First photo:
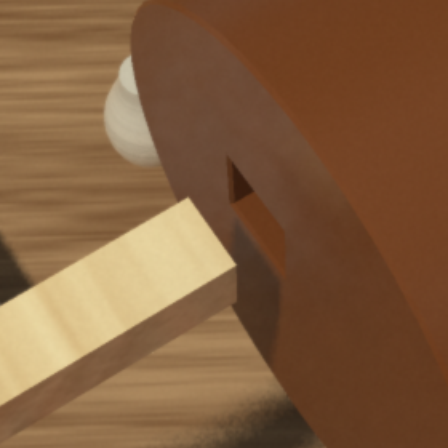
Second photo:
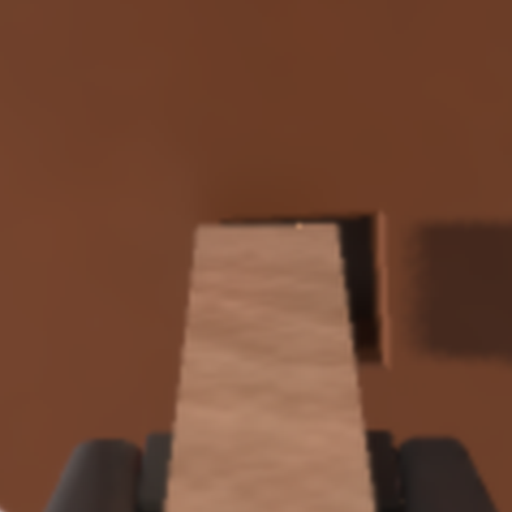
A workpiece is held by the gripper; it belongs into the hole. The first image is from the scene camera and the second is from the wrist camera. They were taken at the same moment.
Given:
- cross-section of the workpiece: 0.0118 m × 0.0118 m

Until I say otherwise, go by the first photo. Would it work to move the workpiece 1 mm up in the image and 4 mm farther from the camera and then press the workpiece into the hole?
Not yet. Twist the workpiece 2.6 degrees counterclockwise, as seen from its back end. Then make that move, and slide it straight in.
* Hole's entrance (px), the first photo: (256, 217)
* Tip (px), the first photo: (212, 250)
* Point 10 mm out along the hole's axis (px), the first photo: (195, 253)
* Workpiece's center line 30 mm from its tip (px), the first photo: (19, 363)
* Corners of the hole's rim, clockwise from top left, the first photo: (228, 157), (282, 230), (283, 275), (231, 204)
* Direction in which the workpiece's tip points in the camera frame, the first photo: [0.84, -0.46, 0.28]
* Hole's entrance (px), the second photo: (305, 295)
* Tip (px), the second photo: (267, 293)
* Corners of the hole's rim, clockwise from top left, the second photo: (225, 224), (377, 216), (384, 364), (234, 372)
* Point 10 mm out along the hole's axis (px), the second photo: (307, 322)
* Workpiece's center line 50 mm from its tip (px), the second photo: (269, 466)
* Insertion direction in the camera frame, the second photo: [0.00, -0.32, 0.95]
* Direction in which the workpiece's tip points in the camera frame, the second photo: [0.00, -0.32, 0.95]
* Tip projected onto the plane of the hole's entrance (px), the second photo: (267, 270)
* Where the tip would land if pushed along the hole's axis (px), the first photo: (265, 218)
